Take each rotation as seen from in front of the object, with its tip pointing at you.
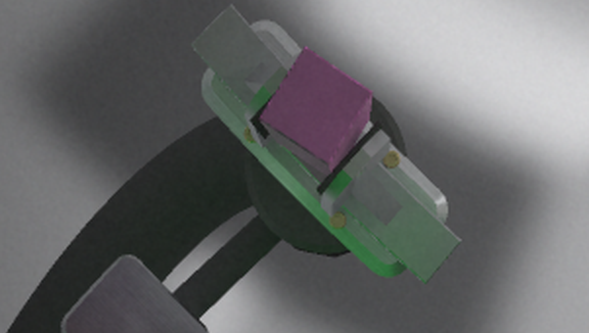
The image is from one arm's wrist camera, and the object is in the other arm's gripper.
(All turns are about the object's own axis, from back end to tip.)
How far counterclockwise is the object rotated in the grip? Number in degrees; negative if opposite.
12
